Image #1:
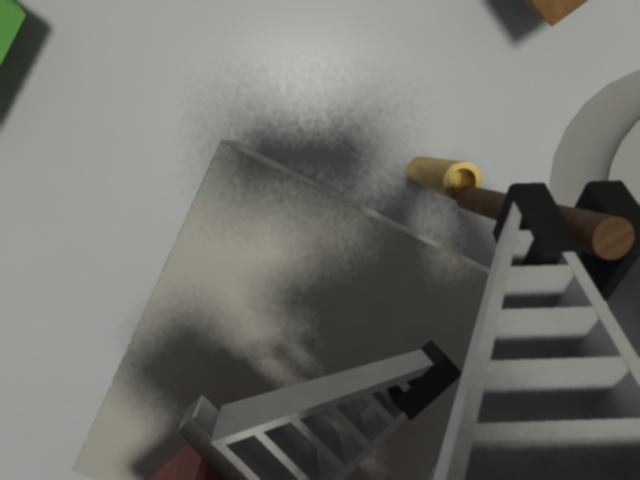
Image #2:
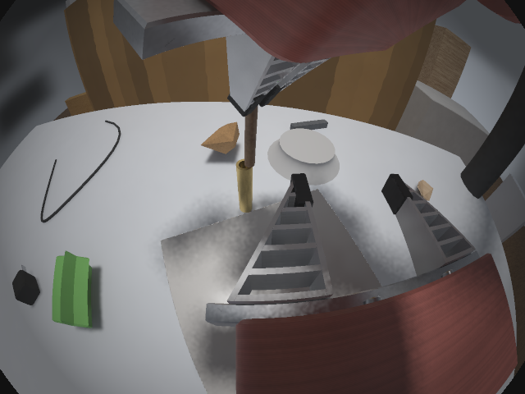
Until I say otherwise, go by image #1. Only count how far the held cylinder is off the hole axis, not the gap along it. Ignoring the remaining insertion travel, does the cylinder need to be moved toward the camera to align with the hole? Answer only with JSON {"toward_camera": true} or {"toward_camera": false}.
{"toward_camera": true}

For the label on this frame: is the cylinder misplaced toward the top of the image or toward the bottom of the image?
Bottom

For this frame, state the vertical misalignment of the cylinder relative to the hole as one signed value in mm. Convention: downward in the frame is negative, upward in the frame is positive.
-4 mm

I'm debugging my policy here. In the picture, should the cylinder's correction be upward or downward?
Upward

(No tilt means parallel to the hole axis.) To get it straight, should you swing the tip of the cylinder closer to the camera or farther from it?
farther
